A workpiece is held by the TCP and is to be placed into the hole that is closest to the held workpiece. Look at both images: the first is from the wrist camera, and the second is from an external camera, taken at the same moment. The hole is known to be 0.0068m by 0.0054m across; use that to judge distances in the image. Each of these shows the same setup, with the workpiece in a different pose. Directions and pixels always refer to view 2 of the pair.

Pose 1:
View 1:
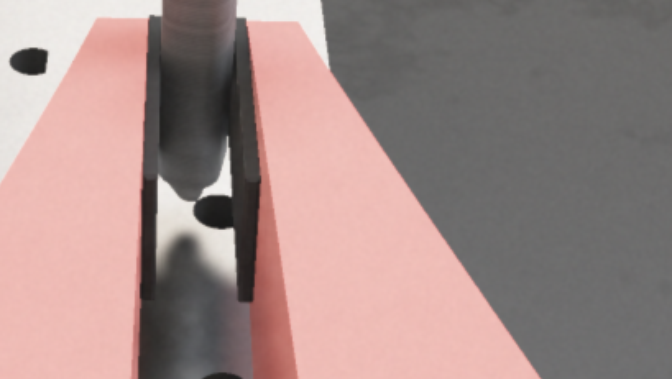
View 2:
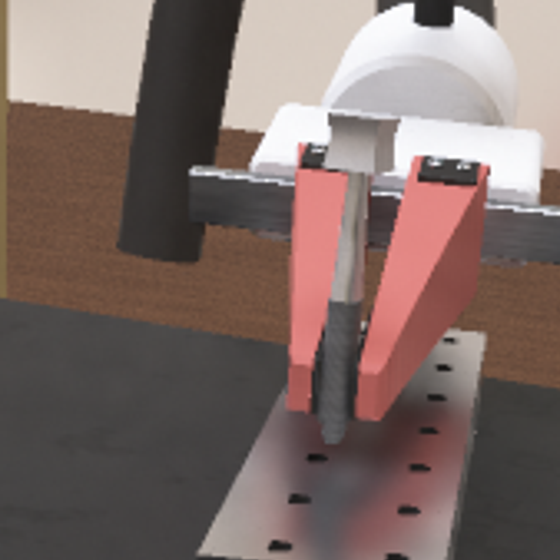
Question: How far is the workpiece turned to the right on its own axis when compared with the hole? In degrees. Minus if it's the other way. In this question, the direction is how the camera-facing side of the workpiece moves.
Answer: -12

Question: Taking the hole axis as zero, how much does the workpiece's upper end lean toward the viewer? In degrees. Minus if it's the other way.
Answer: -6

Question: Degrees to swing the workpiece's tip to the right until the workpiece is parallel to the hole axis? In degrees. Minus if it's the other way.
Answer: +2

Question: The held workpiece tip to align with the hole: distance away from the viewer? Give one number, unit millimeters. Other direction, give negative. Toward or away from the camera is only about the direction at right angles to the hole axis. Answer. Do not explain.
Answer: -1

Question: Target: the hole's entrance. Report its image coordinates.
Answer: (314, 457)

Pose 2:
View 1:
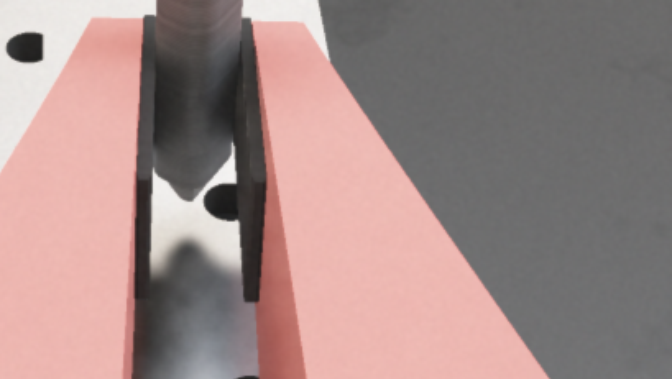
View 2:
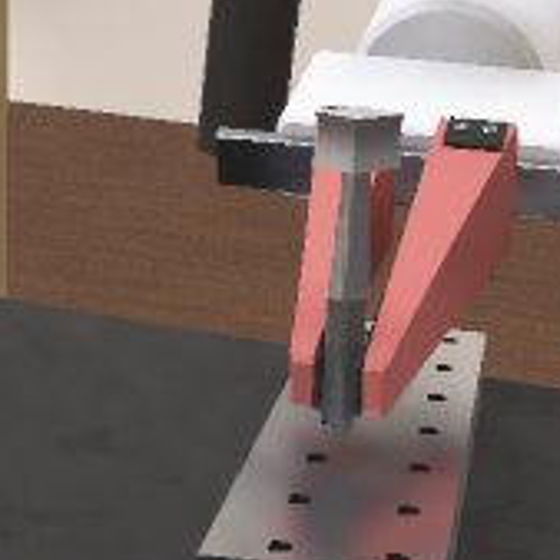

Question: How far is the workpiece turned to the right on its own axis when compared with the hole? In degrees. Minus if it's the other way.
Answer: -35

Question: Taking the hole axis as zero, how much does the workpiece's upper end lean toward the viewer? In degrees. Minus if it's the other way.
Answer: 0

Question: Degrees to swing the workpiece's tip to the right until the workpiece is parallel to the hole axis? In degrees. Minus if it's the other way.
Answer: 0

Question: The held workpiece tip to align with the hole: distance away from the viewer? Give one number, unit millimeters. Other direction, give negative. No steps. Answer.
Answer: -2

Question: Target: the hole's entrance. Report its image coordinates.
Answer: (314, 457)

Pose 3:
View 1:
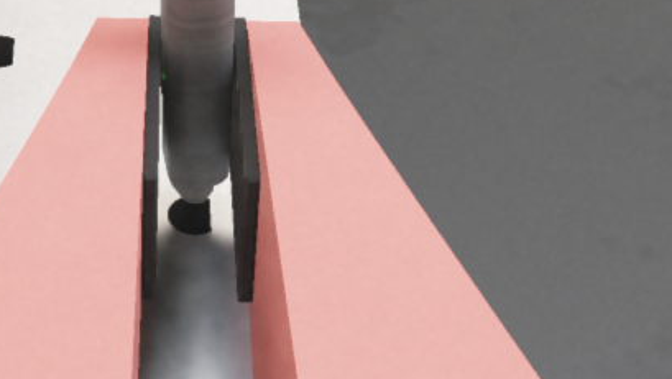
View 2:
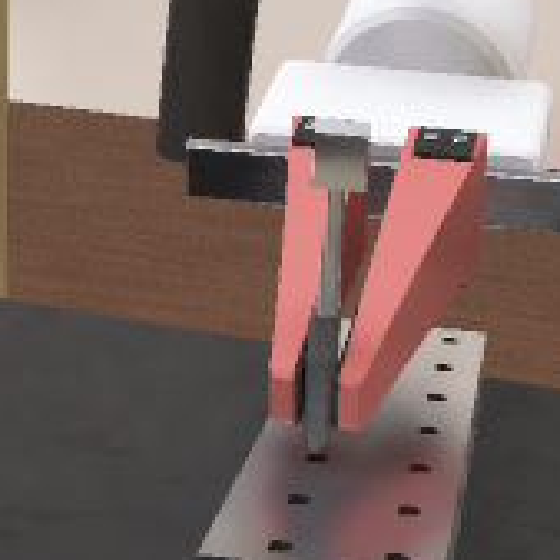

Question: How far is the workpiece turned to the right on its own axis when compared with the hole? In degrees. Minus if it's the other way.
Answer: +7

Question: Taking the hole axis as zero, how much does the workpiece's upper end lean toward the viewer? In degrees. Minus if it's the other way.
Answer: +2

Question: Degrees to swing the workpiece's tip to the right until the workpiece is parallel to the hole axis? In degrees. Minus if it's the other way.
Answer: +1

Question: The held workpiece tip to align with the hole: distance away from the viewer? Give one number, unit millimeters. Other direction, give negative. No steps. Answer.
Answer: +1

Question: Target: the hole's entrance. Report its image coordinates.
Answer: (314, 457)

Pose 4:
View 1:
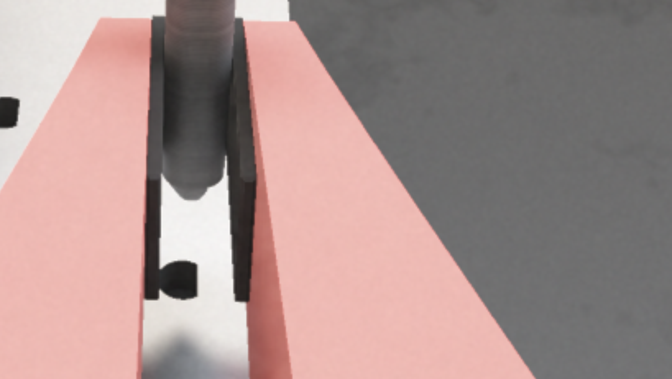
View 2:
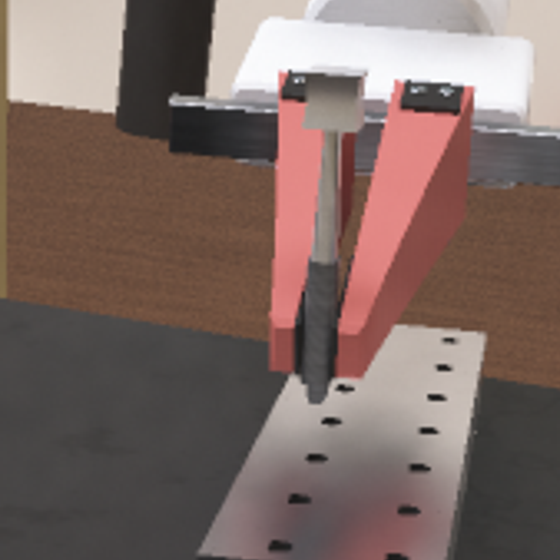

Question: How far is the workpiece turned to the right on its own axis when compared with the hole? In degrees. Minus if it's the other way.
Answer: 0

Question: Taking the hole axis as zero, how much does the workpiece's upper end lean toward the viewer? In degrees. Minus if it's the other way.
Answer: -1

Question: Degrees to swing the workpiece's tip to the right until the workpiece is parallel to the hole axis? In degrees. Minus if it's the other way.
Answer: 0

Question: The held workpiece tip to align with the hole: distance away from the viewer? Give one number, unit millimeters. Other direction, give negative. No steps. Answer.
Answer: +2

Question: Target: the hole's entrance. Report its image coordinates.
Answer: (314, 457)

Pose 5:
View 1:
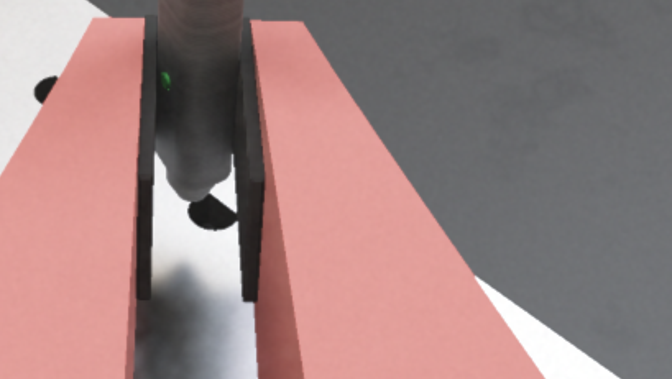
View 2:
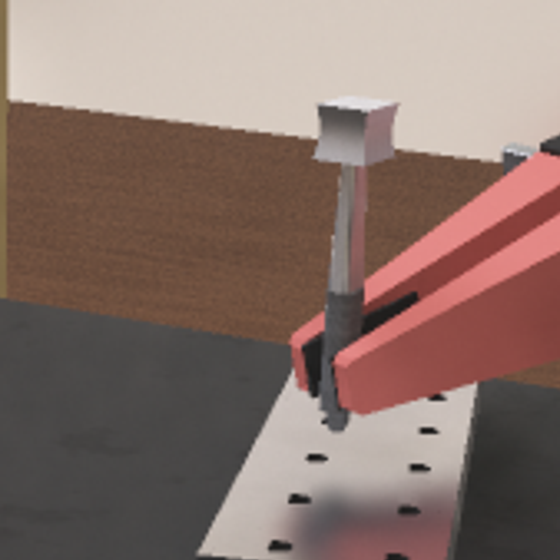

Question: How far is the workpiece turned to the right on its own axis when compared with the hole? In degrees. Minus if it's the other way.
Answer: -19

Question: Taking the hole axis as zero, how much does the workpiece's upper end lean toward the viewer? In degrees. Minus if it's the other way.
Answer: 0

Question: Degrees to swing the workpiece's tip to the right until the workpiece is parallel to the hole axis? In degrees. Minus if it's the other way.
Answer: 0

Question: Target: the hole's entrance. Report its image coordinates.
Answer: (314, 457)
